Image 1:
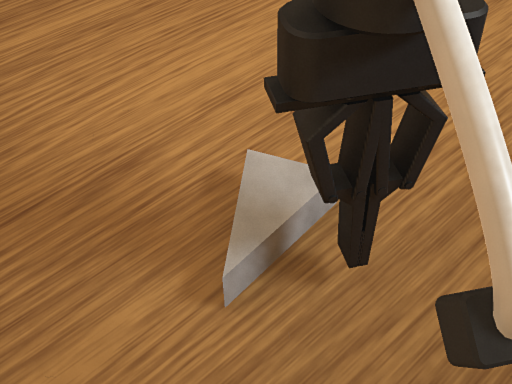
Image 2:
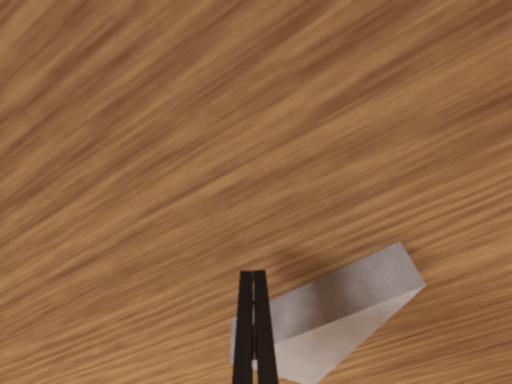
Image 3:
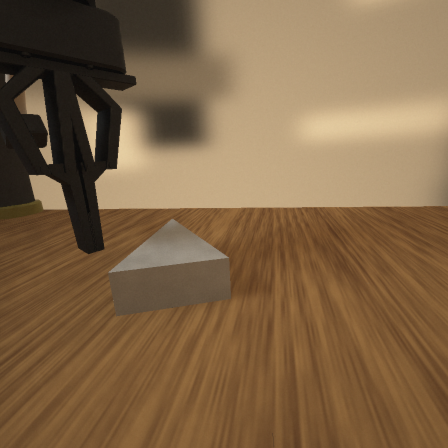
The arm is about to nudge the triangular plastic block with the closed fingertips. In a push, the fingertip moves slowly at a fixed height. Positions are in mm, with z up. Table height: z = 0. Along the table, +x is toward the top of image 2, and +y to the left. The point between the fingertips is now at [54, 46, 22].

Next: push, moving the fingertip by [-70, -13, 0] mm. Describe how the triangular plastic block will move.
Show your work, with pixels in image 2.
The push goes from [253, 284] to [274, 353].
In image 2, it goes mostly down.
The center of mass is at [310, 328]. Projected to the push's height, it's at [312, 341].
The push's line passes left of the center of mass.
Pushing down, left of the center of mass, turns it counterclockwise.
Answer: It slides, and turns counterclockwise by about 35° (seen from above).

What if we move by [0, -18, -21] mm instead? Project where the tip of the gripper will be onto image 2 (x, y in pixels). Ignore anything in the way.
[285, 250]
